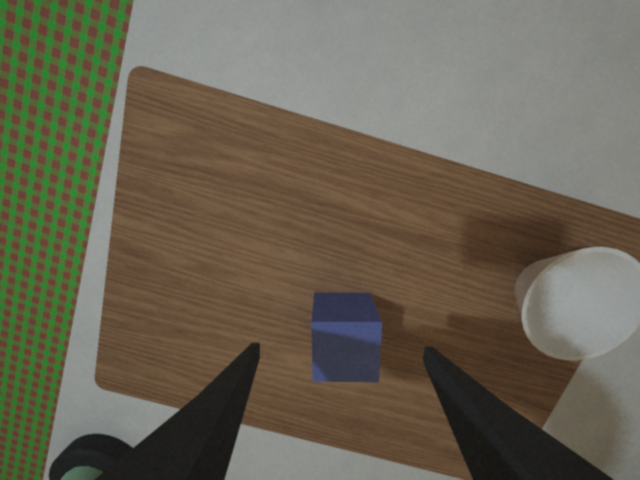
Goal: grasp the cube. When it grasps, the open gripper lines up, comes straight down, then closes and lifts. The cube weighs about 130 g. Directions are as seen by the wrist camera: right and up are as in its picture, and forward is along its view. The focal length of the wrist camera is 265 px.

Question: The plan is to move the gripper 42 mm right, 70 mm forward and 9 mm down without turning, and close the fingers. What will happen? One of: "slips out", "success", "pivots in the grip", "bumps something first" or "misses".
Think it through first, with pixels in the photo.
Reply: Open fingertips: (324, 327) and (439, 329)
Their height above the table: 18 mm
Way in: a finger hits the cube at (324, 355).
Answer: bumps something first

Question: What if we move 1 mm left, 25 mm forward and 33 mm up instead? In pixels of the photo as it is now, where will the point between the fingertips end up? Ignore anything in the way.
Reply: (336, 291)

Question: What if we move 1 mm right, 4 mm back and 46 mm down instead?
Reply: (343, 429)

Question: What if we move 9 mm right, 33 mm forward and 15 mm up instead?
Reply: (349, 312)

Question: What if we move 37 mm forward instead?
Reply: (337, 330)

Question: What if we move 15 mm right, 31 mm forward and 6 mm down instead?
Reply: (358, 342)

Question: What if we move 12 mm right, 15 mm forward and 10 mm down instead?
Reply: (358, 356)

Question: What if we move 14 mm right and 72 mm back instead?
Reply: (397, 437)
